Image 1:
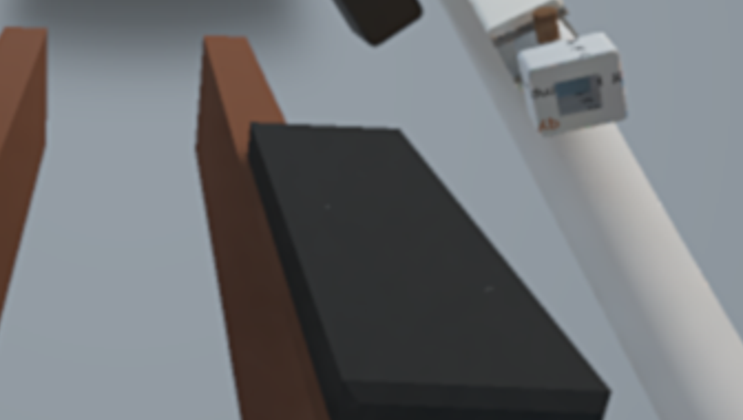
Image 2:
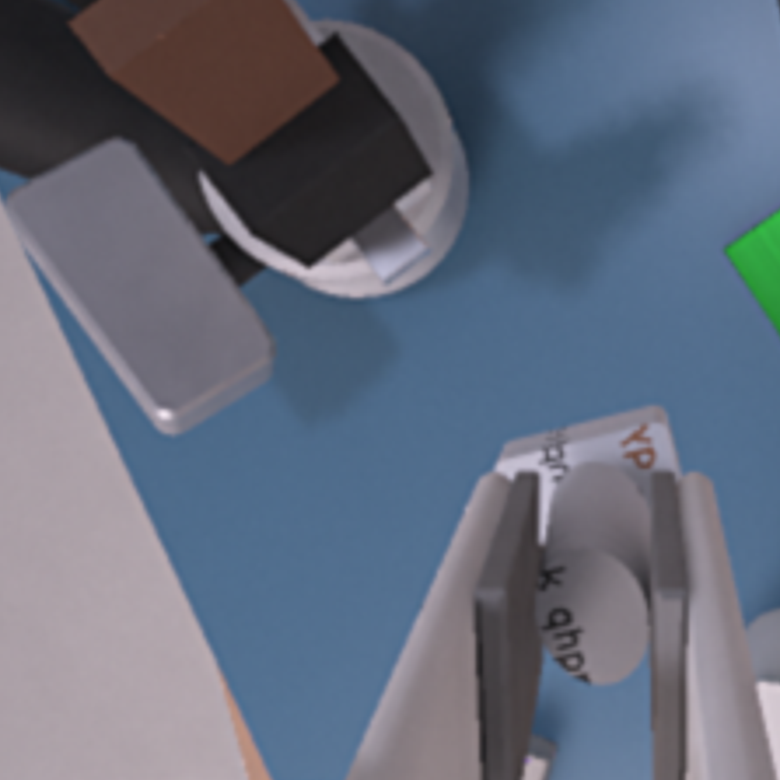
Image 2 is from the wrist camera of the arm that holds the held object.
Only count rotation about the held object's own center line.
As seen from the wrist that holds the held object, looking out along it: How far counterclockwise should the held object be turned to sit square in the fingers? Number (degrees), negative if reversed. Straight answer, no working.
-14.3
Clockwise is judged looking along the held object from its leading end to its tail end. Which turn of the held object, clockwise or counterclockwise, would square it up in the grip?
counterclockwise
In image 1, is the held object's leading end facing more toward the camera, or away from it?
toward
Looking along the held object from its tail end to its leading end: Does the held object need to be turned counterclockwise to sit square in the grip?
no
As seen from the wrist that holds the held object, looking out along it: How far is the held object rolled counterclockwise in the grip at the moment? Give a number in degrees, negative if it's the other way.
14.3
